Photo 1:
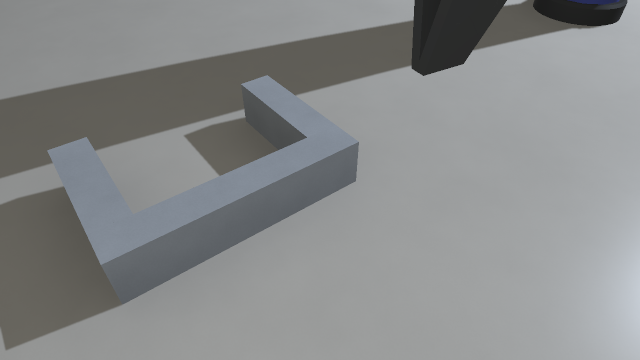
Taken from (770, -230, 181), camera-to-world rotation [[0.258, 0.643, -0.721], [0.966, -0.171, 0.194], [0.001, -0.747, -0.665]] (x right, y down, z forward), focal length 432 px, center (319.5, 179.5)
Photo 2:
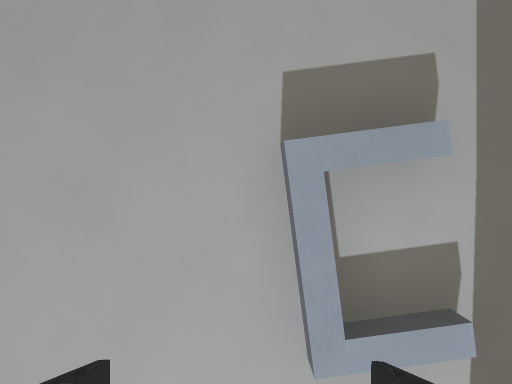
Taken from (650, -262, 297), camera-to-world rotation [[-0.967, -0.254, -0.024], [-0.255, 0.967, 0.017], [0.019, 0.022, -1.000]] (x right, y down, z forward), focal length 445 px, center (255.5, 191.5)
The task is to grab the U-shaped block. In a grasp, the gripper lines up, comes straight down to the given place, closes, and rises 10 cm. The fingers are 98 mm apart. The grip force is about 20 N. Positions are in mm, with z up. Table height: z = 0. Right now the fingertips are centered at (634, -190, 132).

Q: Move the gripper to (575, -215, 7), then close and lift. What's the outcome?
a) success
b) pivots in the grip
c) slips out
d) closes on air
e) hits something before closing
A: a

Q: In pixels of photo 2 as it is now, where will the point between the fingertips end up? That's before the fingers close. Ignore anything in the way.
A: (339, 279)

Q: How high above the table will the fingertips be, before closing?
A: 7 mm

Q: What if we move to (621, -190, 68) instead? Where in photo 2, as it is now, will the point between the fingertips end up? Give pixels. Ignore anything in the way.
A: (266, 329)

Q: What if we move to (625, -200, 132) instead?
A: (272, 357)

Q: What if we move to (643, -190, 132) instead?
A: (217, 370)
